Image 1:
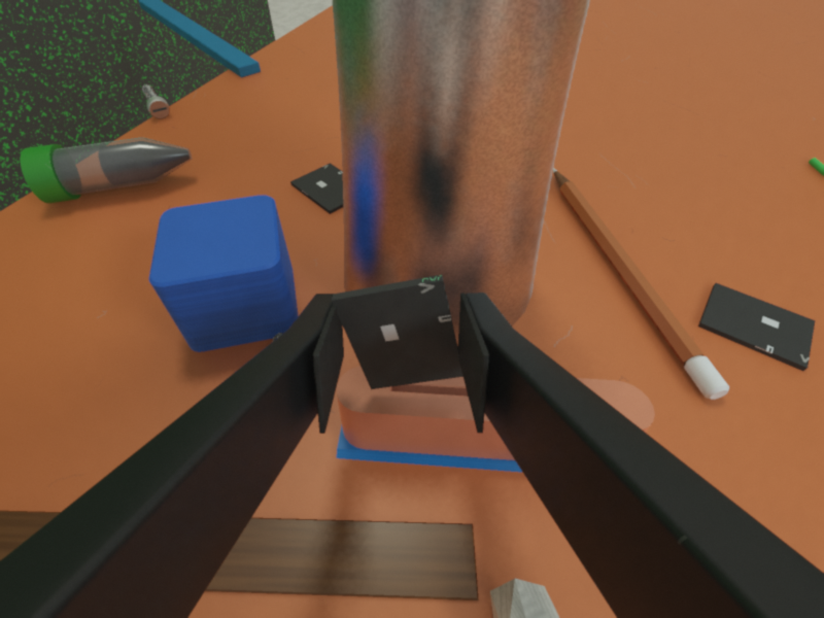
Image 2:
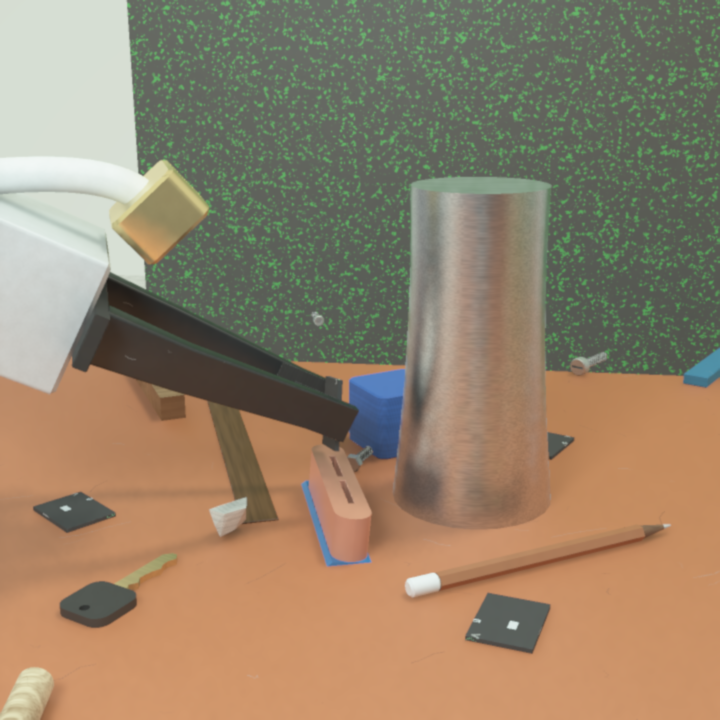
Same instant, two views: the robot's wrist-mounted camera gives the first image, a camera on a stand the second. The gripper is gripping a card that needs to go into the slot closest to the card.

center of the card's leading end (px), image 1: (416, 380)
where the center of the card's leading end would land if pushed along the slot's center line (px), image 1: (416, 395)
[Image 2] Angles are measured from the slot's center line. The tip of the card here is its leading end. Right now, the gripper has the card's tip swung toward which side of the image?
Right
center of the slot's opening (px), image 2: (336, 465)
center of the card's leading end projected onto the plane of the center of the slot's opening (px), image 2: (329, 461)
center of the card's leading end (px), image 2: (330, 447)
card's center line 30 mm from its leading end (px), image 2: (333, 382)
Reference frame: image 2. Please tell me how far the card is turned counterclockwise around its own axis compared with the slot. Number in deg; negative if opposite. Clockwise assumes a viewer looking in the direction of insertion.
4
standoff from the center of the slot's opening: 7 mm
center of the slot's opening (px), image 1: (436, 389)
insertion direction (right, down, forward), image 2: [-0.09, 0.96, 0.27]
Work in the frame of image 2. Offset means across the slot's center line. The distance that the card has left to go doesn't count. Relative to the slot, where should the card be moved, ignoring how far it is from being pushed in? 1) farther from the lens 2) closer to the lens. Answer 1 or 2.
2
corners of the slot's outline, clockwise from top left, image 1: (391, 382), (481, 388), (482, 396), (390, 390)
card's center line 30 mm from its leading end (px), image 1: (388, 294)
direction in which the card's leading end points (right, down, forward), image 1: [0.23, 0.72, 0.65]
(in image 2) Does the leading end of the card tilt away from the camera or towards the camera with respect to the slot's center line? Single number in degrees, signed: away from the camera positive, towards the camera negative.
-13
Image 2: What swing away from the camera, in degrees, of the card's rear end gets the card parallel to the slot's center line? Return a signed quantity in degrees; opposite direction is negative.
-13
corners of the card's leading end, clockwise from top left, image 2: (322, 444), (326, 444), (339, 451), (334, 451)
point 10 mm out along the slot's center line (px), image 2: (338, 445)
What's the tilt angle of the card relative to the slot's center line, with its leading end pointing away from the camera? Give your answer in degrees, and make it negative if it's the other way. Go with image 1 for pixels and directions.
0
